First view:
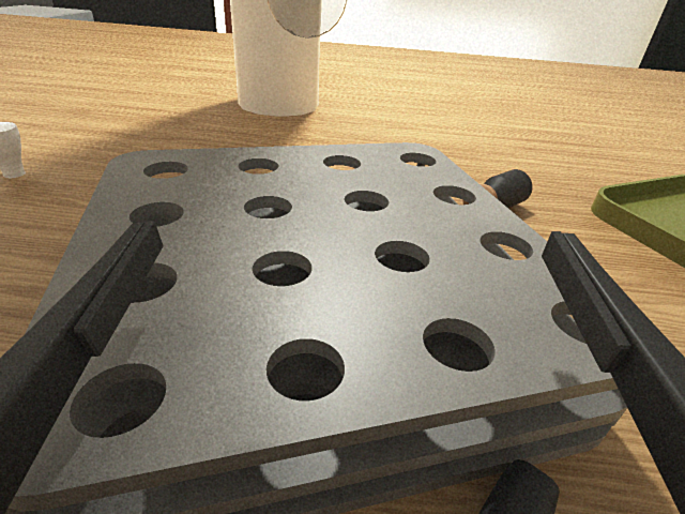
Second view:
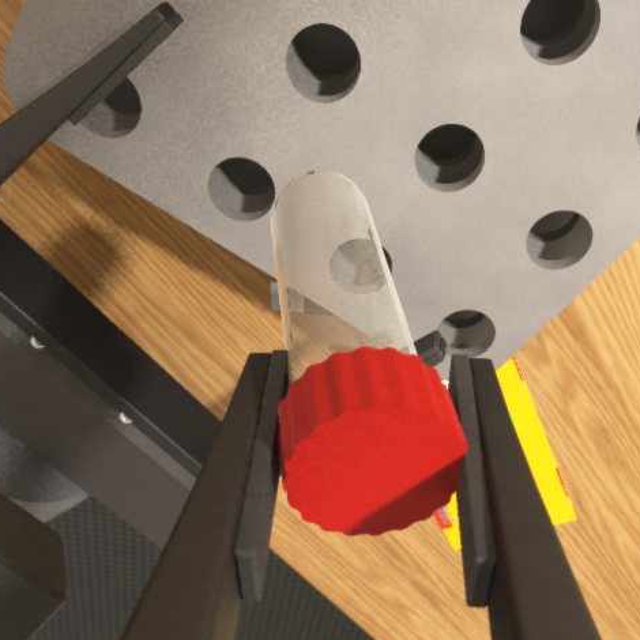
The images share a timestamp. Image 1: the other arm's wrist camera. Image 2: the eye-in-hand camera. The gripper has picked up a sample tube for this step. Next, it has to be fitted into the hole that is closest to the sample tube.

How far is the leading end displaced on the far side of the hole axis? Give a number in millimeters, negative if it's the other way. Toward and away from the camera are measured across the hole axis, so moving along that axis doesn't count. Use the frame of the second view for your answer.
5

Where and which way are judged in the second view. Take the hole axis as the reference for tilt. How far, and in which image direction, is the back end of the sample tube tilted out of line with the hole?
10° to the right
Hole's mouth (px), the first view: (282, 267)
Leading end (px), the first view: (301, 36)
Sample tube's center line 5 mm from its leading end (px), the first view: (304, 11)
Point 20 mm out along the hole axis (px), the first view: (281, 212)
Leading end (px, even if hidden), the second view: (315, 199)
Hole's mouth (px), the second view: (323, 64)
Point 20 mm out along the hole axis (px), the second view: (317, 90)
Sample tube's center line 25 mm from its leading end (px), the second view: (331, 268)
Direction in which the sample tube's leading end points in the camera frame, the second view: [-0.14, -0.66, 0.74]
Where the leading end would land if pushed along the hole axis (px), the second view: (333, 86)
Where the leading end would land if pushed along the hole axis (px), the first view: (299, 271)
